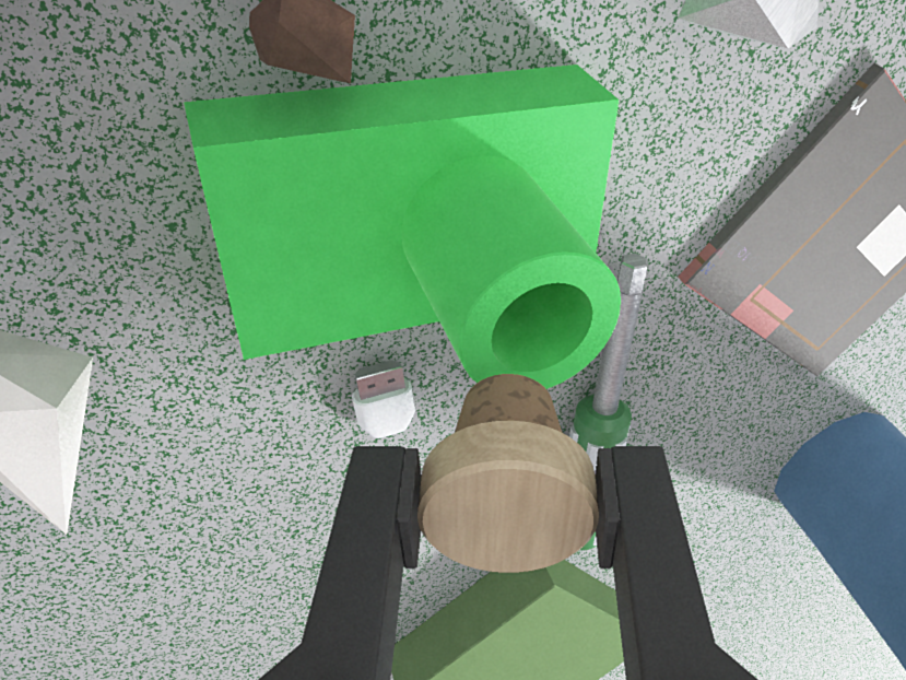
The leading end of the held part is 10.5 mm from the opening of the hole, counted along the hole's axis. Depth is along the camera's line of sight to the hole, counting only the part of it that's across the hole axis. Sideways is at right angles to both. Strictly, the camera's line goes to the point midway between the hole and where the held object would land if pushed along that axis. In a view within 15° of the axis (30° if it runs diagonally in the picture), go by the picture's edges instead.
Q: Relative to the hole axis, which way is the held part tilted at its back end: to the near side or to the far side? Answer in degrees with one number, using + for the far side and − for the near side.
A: -9
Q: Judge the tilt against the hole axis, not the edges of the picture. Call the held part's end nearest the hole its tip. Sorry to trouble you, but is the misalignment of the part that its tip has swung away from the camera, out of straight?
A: Yes
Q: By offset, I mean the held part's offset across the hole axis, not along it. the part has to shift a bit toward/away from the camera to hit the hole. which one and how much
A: toward, 3 mm
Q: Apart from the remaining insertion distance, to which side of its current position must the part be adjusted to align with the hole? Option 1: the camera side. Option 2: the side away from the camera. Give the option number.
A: 1
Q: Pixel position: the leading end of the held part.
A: (508, 406)
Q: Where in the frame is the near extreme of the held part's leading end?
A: (490, 376)
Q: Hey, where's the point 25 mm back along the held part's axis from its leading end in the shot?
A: (508, 506)
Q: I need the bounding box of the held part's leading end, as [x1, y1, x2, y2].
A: [464, 373, 552, 436]
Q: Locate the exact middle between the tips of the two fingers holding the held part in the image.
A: (508, 472)
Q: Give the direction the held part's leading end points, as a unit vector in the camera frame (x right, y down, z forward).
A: [0.00, -0.68, 0.73]
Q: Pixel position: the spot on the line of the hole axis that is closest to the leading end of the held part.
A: (564, 360)
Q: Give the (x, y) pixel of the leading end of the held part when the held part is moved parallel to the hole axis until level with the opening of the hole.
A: (489, 373)
